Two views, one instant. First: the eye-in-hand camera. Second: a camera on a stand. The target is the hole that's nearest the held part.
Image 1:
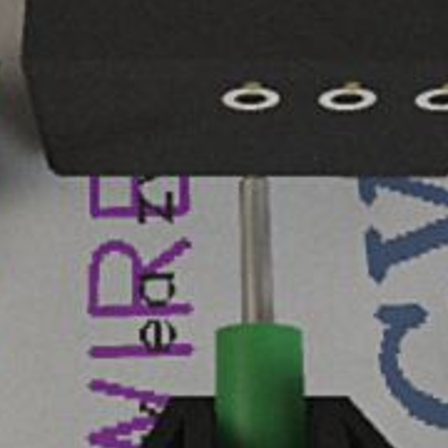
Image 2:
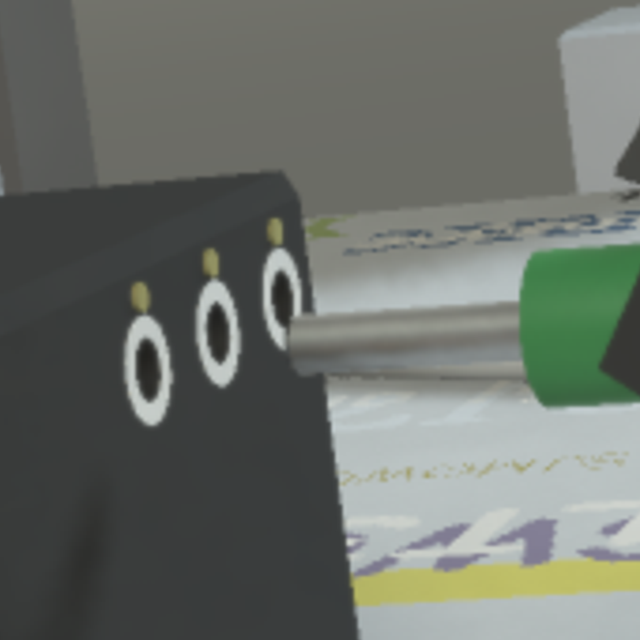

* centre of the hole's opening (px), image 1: [250, 98]
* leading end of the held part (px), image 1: [253, 178]
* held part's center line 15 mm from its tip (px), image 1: [257, 304]
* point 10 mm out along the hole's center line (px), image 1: [253, 174]
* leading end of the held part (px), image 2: [291, 345]
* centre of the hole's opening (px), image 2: [147, 370]
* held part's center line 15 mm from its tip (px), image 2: [501, 332]
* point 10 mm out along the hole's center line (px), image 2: [283, 360]
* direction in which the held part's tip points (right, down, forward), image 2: [-0.93, 0.06, 0.36]
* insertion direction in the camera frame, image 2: [-0.93, 0.07, 0.35]
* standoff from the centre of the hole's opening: 10.8 mm
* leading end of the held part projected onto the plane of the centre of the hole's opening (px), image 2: [145, 356]
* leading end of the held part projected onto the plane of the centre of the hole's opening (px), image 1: [250, 96]
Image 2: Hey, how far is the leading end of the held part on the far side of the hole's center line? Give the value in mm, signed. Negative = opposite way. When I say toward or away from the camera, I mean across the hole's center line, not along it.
-0.2
